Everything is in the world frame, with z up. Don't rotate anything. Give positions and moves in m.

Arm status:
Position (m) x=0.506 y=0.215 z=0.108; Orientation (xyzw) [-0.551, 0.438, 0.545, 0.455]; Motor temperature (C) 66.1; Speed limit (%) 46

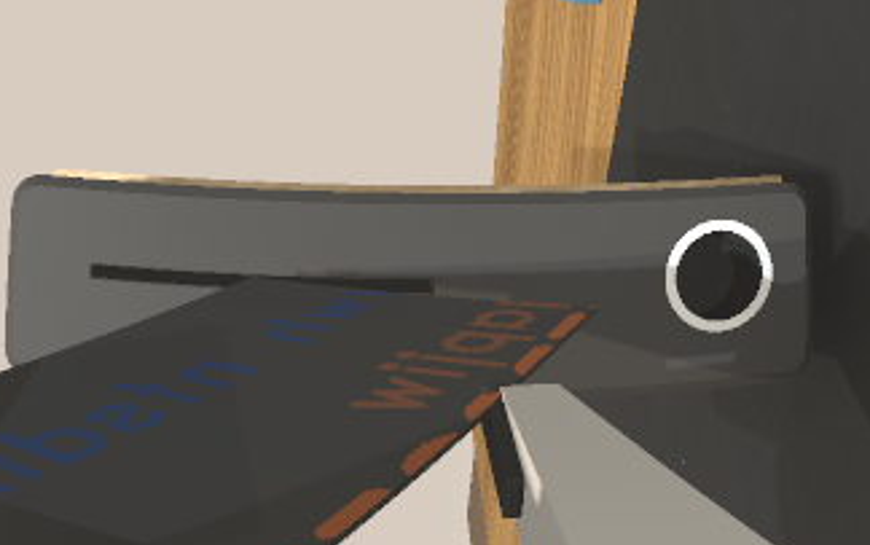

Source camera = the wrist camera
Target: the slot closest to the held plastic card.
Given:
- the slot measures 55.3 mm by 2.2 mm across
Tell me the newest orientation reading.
[-0.551, 0.438, 0.545, 0.455]
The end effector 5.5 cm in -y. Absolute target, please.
x=0.506 y=0.160 z=0.108
